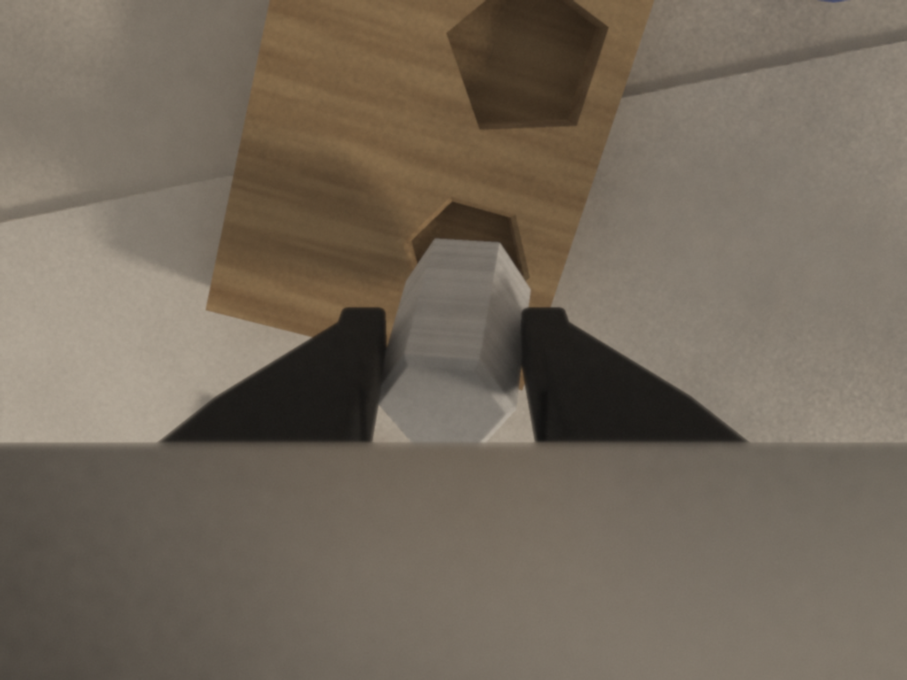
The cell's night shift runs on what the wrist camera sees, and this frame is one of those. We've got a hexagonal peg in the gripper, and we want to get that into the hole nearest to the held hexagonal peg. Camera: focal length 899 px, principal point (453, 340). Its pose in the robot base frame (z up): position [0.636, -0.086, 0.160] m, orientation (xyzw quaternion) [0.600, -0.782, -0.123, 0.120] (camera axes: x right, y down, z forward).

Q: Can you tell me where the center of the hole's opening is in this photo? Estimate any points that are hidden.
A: (466, 260)
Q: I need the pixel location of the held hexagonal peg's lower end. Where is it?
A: (468, 281)
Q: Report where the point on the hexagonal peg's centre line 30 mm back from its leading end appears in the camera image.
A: (443, 402)
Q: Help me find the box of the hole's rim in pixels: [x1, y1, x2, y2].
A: [410, 204, 522, 314]
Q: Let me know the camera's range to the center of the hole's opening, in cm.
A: 16.7 cm
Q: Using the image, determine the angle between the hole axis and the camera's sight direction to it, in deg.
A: 15°
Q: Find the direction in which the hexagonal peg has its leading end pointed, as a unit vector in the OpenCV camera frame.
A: [0.14, -0.66, 0.74]
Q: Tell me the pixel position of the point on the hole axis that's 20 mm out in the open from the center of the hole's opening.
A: (473, 291)
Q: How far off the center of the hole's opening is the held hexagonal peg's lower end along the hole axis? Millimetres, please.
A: Can't tell exactly when looking along the axis: roughly 1 to 19 mm. A look from the side would help.
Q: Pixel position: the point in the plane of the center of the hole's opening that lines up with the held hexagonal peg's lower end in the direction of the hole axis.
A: (465, 264)
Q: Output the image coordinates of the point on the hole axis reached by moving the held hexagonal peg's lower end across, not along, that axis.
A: (470, 276)
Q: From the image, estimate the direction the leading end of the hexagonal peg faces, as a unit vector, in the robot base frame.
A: [0.31, -0.26, -0.91]
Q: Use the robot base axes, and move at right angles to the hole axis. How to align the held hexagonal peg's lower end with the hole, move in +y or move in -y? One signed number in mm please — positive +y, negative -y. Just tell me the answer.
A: 0
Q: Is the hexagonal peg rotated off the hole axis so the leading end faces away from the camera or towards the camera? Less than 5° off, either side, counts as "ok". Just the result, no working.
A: towards
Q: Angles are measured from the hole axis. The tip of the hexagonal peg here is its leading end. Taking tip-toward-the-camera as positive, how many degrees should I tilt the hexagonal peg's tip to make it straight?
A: -20 degrees
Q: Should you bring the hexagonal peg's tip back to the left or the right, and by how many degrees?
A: The left, 14°
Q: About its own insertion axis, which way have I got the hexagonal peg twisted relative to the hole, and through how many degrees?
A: Counterclockwise, through 16 degrees.
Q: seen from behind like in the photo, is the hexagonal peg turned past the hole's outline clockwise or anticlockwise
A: anticlockwise
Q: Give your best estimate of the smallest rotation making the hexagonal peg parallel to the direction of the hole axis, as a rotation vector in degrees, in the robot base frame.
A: [15, 19, 0]
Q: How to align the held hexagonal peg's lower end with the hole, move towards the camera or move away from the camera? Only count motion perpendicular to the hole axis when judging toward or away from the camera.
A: towards
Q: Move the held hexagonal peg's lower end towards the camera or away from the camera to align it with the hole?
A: towards
